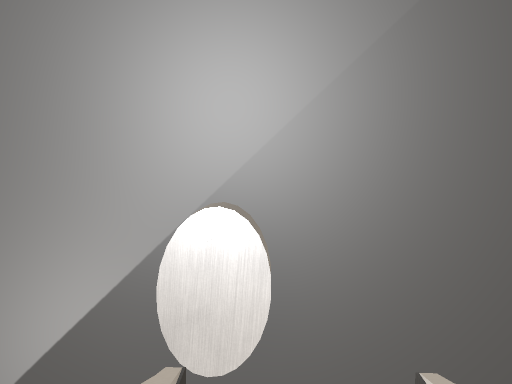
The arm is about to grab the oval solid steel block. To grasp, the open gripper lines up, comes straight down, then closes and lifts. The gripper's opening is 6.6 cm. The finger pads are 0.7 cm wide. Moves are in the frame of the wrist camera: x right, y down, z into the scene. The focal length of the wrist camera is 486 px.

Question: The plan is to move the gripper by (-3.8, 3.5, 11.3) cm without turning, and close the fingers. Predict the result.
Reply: A finger catches its edge, and pushes it aside.

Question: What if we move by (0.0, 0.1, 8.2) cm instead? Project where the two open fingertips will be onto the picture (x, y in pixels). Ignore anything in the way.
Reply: (211, 313) and (356, 316)

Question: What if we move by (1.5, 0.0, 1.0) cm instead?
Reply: (238, 365) and (452, 370)
